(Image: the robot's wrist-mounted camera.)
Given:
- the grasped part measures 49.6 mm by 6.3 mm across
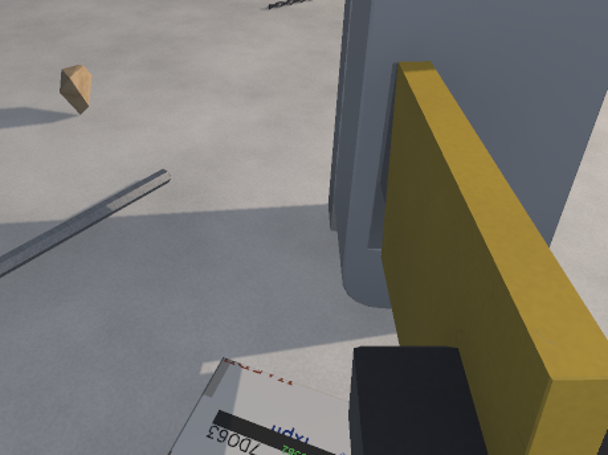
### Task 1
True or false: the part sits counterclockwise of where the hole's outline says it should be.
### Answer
True.

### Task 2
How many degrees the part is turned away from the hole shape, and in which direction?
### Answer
2° counterclockwise

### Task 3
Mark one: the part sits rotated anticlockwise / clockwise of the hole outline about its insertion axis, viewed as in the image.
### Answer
anticlockwise

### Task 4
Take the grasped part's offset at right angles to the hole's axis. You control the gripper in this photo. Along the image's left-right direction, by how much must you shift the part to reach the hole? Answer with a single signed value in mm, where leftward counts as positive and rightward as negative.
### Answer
+1.6 mm

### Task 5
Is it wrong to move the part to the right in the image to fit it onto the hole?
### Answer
Yes

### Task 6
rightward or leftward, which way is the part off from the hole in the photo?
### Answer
rightward

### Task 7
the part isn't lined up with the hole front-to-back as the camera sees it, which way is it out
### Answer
forward, toward the camera

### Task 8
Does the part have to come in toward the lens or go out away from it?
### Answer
out

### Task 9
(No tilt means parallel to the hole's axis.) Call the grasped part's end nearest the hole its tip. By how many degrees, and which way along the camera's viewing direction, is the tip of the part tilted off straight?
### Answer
3° away from the camera
